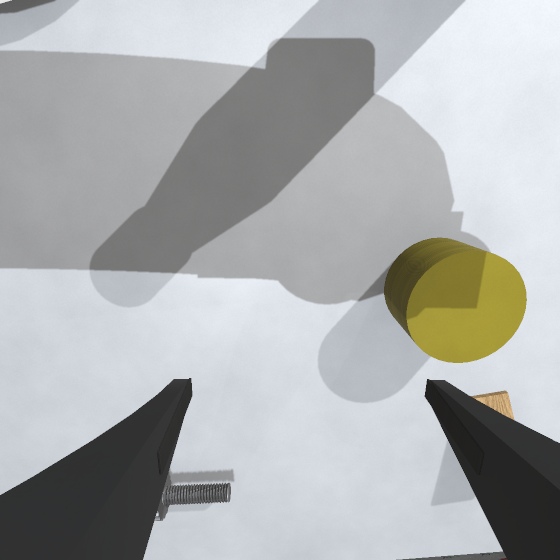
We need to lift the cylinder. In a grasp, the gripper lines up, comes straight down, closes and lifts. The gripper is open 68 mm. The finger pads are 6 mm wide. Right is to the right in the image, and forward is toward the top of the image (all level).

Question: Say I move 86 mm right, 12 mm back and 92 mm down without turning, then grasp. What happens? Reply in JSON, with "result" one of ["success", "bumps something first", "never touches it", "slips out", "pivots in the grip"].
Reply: {"result": "success"}

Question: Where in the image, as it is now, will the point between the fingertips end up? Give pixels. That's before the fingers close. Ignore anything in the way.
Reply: [449, 310]
